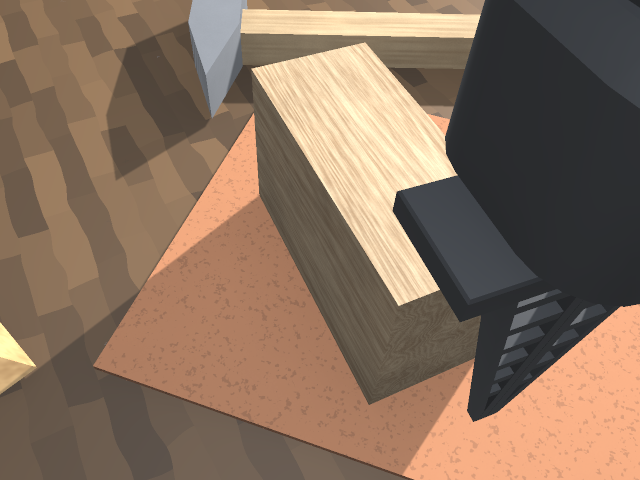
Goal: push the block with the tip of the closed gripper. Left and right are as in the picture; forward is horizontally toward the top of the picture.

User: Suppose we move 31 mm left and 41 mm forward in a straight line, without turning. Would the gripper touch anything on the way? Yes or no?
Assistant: Yes
